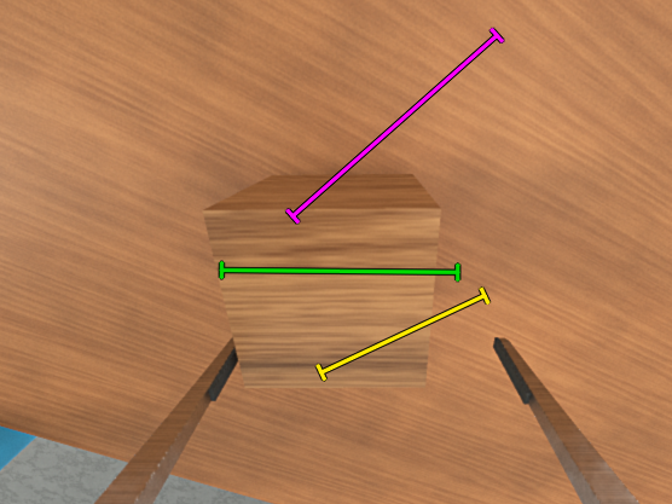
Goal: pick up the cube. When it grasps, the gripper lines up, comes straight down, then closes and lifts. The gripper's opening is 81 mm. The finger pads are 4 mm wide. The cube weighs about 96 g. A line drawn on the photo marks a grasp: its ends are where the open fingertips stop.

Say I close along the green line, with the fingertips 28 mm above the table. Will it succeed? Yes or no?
Yes
